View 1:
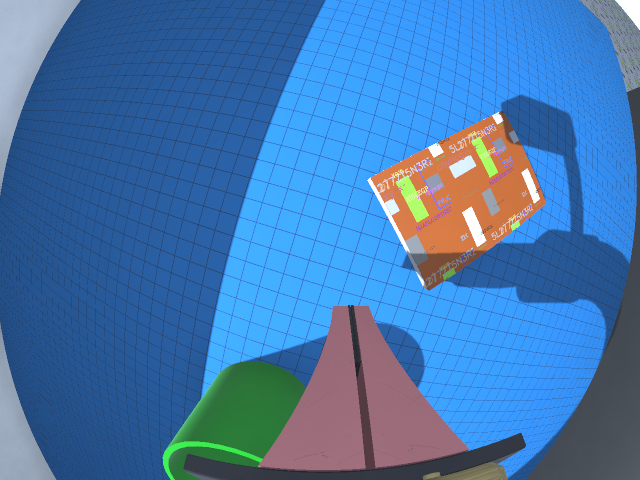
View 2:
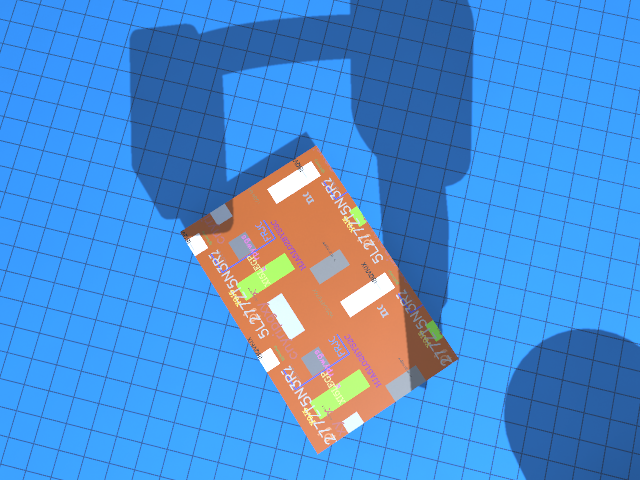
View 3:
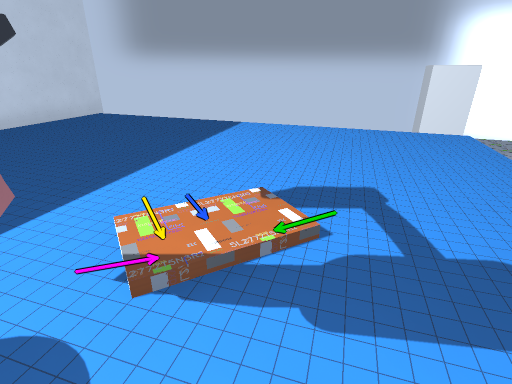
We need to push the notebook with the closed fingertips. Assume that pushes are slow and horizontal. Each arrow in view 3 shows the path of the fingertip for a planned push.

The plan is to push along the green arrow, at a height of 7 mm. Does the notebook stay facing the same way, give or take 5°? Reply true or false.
false
